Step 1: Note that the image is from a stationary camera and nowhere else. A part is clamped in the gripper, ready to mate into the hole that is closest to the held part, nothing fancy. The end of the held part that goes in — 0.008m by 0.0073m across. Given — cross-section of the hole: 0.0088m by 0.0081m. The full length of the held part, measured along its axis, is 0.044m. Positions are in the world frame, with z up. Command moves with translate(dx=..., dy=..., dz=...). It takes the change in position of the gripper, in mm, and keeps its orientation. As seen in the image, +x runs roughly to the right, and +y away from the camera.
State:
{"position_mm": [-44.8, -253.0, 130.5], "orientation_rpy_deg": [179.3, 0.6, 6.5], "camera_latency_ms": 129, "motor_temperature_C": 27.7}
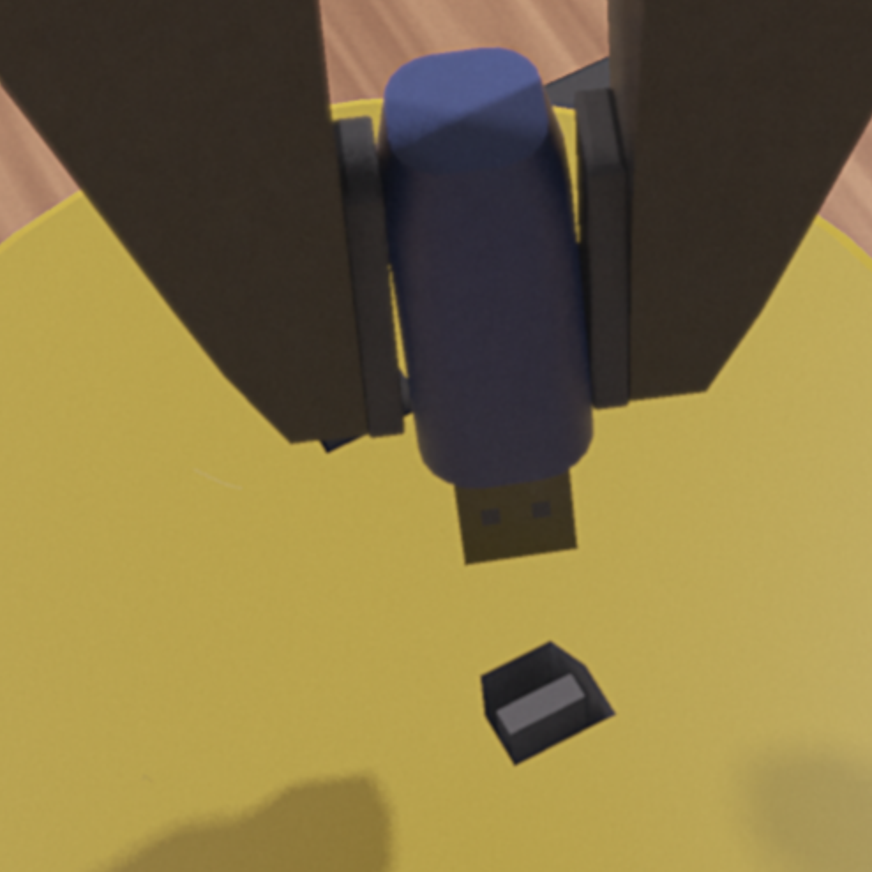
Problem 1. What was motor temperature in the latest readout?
27.7 C
